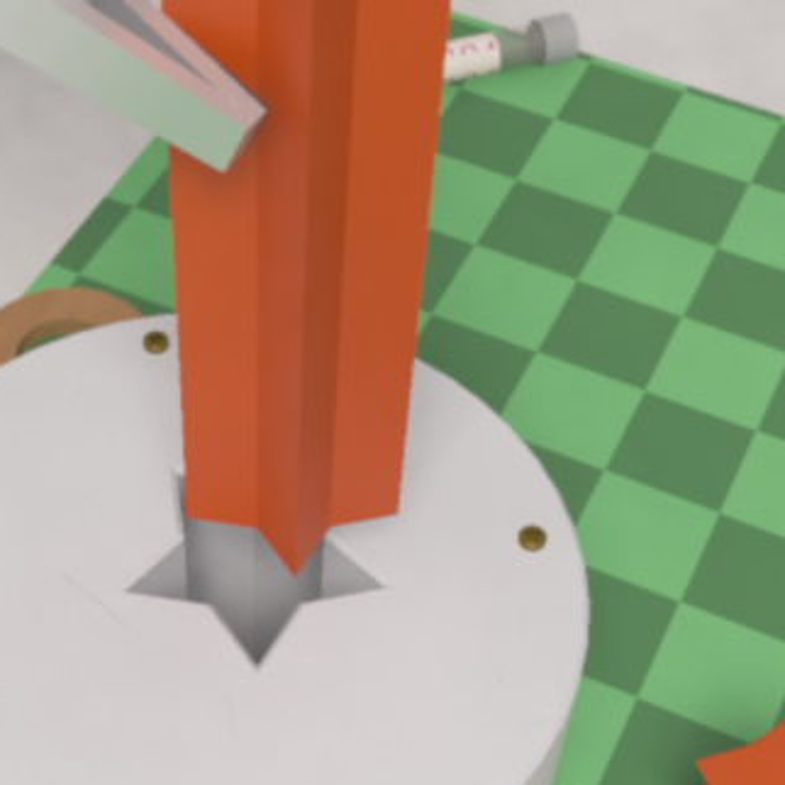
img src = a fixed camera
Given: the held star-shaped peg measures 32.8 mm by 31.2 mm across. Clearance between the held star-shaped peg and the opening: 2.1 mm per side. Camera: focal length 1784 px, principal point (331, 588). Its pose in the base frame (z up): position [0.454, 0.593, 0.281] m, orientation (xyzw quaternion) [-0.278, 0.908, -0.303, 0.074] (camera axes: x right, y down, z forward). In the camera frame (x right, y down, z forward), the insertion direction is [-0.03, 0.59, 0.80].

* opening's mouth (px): (254, 551)
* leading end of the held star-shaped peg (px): (291, 492)
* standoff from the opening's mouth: 8.6 mm
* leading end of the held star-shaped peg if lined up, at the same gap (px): (254, 517)
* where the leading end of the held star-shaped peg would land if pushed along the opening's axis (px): (290, 526)

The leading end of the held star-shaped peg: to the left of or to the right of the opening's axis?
right

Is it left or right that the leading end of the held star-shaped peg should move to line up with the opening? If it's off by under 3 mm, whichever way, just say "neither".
left

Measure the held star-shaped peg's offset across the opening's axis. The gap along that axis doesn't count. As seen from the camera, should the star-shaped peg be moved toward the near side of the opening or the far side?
near

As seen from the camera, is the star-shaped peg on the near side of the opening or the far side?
far

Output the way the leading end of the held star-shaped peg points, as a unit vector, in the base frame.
[0.00, 0.00, -1.00]

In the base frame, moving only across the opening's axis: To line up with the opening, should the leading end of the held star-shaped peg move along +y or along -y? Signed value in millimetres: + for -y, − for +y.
-7.5

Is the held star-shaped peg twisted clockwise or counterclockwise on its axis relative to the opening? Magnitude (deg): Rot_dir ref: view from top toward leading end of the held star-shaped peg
0°
